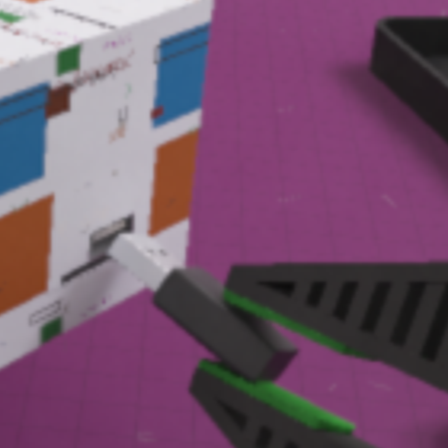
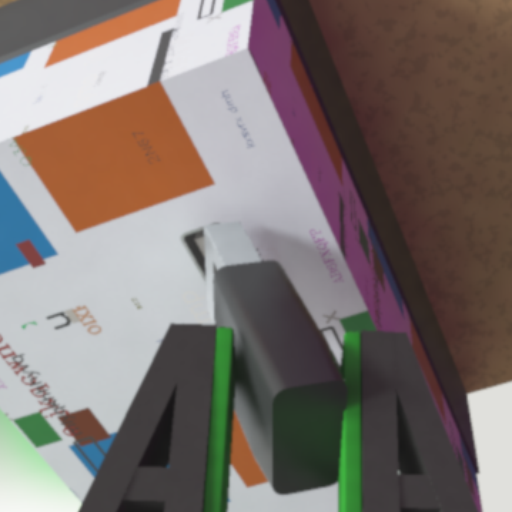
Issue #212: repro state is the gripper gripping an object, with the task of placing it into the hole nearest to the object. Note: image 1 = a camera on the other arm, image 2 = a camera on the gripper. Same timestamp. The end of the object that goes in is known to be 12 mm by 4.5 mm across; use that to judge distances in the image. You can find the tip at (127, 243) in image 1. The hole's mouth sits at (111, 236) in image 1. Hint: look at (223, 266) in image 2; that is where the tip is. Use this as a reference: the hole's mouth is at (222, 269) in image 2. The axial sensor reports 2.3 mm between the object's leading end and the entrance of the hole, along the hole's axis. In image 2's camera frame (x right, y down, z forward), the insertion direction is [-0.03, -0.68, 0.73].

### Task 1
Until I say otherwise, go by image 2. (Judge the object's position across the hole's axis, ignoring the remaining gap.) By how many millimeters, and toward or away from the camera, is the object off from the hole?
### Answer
2.1 mm toward the camera.
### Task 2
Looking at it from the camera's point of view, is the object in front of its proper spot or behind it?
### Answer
front
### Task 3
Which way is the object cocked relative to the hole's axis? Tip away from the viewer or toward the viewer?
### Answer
away
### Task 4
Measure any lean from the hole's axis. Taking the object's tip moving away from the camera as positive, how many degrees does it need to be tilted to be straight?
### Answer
-9.1°
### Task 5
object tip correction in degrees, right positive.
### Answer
16.6
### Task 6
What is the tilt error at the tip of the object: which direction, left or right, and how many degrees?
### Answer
Left, 16.6°
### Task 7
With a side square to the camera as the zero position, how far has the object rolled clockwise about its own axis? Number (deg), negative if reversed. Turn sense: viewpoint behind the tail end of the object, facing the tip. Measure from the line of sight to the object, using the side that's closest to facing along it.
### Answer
+21.6
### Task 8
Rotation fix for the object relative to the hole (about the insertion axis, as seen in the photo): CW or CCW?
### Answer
CCW
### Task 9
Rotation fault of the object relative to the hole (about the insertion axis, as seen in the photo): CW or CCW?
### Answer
CW
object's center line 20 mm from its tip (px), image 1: (209, 311)
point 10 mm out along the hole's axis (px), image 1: (156, 254)
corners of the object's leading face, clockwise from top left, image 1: (119, 232), (147, 234), (134, 254), (105, 252)
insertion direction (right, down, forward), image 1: [-0.77, -0.33, 0.54]
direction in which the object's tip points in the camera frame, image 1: [-0.70, -0.61, 0.37]
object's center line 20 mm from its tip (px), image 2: (266, 353)
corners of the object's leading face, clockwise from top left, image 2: (203, 224), (240, 220), (242, 306), (207, 311)
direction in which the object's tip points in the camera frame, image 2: [-0.33, -0.57, 0.75]
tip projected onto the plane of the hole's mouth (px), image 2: (224, 256)
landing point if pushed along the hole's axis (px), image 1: (117, 239)
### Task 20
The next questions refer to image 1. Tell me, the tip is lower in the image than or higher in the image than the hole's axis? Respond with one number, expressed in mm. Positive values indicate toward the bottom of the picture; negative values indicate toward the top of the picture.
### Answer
+0.1
